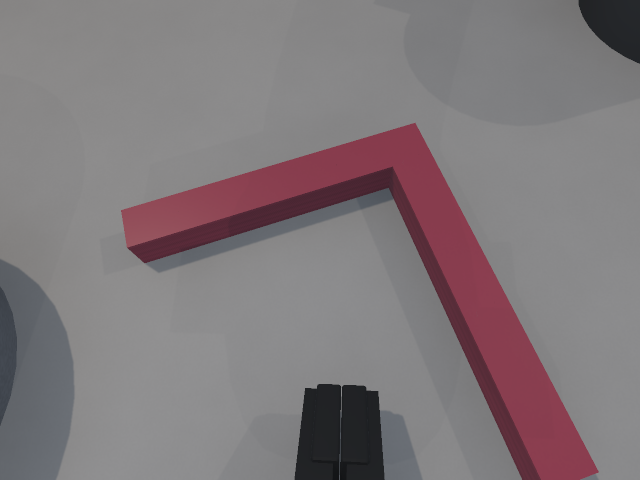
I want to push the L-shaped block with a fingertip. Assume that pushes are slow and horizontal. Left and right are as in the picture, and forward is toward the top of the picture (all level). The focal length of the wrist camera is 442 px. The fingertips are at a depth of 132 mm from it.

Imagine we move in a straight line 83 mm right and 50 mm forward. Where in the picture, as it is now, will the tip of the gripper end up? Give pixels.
(582, 252)

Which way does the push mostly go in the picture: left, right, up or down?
right

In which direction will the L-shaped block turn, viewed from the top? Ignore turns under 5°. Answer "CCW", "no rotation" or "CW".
CCW

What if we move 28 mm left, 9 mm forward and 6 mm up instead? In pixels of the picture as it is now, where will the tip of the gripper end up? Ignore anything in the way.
(245, 379)
